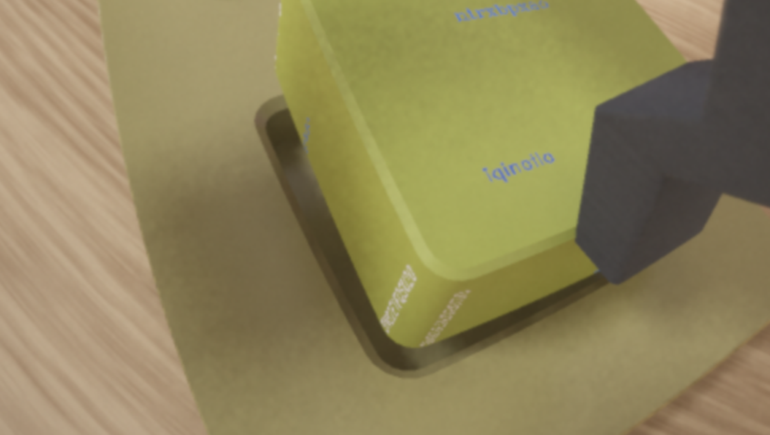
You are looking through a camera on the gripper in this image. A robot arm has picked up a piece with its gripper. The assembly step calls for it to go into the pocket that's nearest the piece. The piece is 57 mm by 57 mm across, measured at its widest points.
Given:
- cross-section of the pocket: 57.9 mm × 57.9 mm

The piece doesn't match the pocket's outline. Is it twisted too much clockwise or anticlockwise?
clockwise
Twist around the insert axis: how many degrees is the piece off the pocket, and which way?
2°, clockwise
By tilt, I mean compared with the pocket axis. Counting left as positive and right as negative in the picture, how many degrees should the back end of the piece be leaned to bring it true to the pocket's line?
7°
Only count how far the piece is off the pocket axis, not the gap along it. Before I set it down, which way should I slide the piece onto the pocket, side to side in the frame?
Left
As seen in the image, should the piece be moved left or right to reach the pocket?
Left
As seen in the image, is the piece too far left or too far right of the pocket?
Too far right
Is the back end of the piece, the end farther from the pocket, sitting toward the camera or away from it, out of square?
Toward the camera
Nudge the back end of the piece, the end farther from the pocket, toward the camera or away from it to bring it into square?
Away from it
